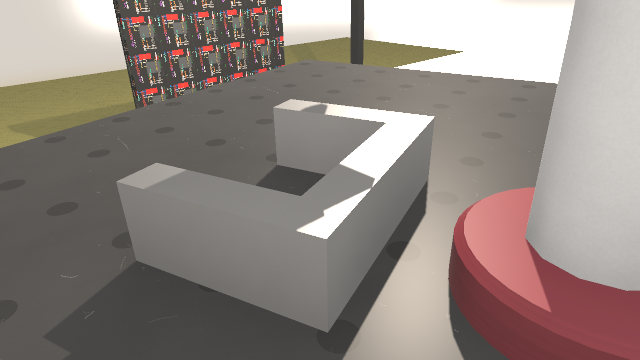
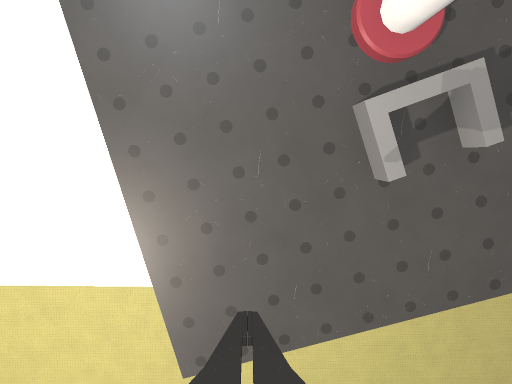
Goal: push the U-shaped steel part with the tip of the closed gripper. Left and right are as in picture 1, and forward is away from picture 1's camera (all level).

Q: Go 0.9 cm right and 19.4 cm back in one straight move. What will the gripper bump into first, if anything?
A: Nothing
